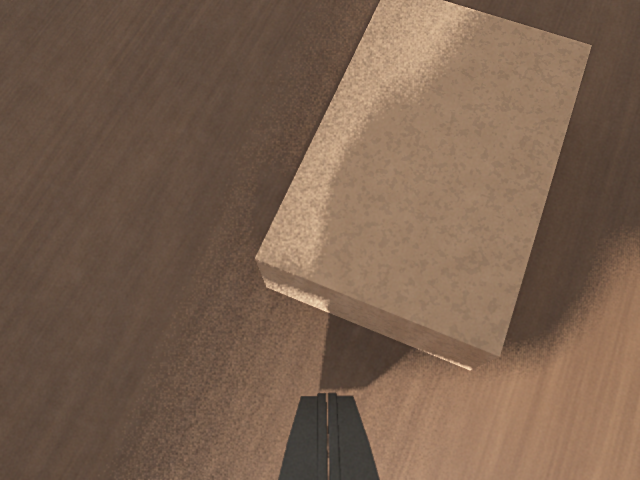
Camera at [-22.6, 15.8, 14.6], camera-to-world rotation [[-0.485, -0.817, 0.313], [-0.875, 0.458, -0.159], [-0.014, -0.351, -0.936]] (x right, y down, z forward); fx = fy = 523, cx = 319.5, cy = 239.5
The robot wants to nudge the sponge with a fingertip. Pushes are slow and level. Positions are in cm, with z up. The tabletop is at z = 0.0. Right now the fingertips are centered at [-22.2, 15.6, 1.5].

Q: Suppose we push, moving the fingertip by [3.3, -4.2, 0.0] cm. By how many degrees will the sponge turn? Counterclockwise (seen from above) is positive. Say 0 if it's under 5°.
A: 0
